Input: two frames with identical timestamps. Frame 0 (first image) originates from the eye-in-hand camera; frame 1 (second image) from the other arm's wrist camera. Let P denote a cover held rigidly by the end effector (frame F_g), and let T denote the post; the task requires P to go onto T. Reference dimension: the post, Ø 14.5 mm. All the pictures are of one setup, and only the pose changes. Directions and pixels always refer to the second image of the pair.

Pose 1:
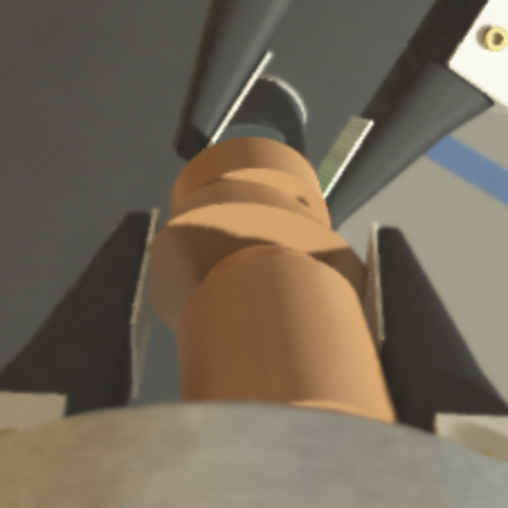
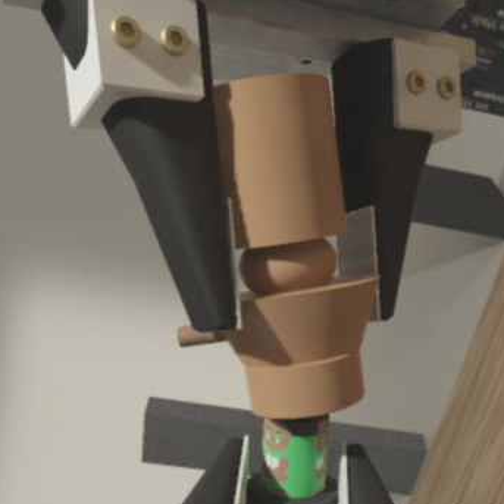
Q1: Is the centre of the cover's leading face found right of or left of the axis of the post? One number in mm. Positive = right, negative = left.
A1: 2
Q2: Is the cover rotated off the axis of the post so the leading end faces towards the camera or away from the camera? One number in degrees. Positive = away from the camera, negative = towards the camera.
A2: -2
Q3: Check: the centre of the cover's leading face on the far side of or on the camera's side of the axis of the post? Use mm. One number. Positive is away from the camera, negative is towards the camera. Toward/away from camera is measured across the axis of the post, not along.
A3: -4
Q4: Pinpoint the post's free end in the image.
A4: (297, 410)

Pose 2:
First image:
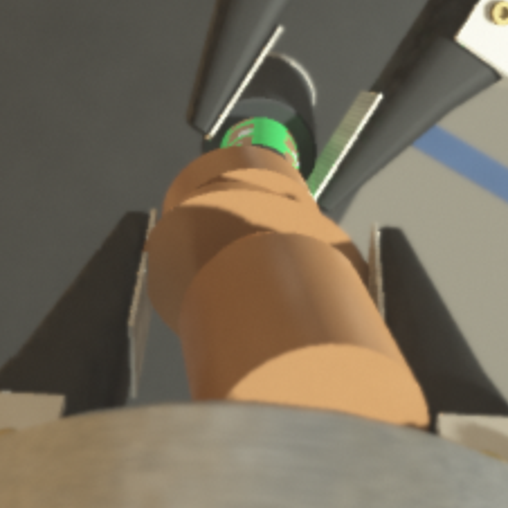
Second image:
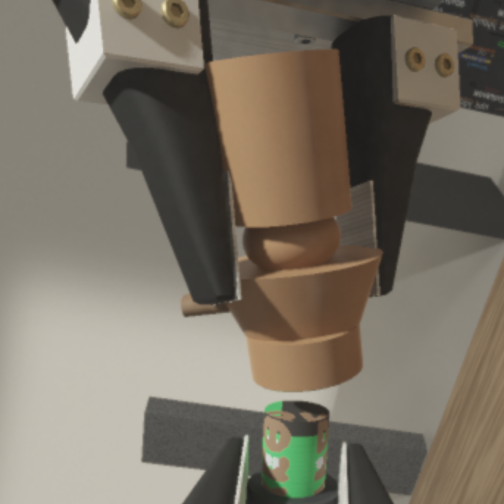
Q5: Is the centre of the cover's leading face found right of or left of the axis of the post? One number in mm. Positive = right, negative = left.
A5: 2
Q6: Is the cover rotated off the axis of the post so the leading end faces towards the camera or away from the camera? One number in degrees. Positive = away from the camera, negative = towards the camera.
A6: 6
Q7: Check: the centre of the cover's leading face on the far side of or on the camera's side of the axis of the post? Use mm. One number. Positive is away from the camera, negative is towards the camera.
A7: 2
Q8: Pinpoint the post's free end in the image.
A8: (297, 410)
